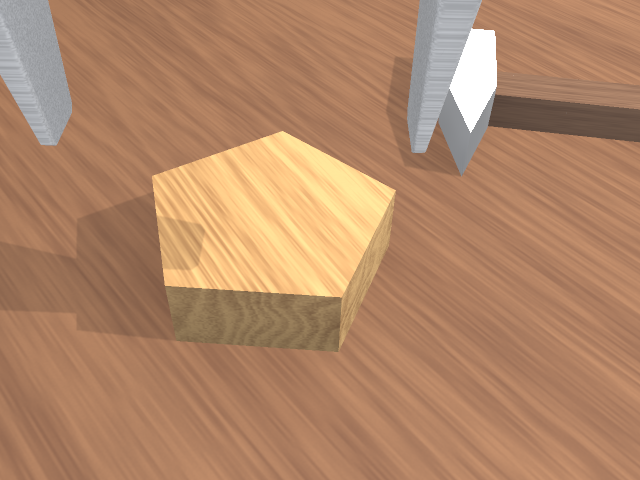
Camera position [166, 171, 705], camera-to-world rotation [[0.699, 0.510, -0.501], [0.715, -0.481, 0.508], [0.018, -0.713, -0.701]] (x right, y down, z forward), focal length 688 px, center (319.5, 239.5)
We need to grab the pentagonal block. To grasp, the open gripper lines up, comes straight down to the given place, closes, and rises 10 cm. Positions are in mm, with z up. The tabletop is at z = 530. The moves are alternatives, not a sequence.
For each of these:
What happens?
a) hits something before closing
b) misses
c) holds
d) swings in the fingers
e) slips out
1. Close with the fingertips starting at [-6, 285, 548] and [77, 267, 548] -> a
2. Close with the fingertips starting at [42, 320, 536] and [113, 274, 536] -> a
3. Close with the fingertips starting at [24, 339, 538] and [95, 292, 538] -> e
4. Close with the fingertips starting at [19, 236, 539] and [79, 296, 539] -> c
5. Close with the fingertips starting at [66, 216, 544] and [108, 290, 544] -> b
